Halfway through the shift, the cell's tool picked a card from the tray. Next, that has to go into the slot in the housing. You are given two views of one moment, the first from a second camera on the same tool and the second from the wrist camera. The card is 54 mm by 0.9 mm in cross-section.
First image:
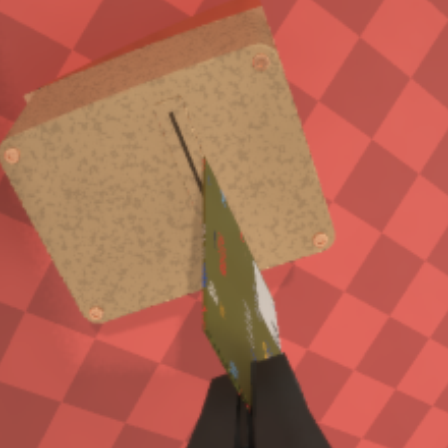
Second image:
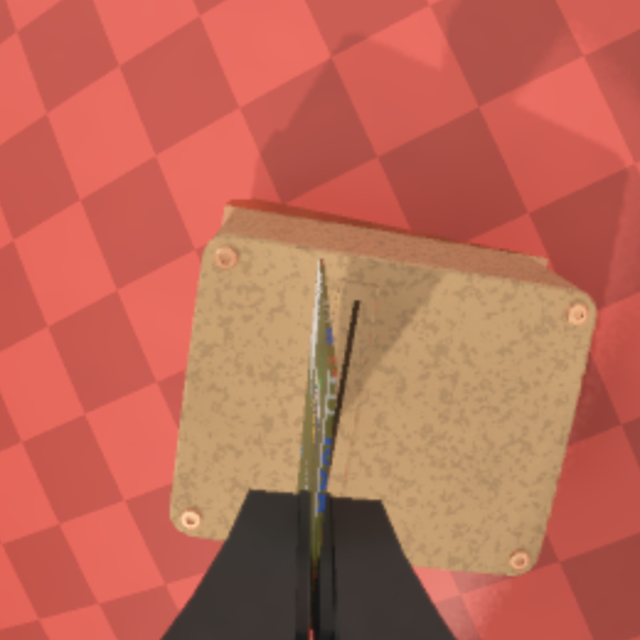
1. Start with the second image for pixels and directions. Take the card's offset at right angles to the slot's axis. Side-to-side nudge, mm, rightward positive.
6 mm

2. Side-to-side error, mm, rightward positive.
-6 mm

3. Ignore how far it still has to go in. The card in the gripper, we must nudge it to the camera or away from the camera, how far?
Away from the camera, 13 mm.

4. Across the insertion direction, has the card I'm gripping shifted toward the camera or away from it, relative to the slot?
It has shifted toward the camera.

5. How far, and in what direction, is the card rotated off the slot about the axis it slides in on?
3.7 degrees counterclockwise

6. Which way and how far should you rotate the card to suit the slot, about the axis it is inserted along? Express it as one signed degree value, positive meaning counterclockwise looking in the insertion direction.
-3.7°
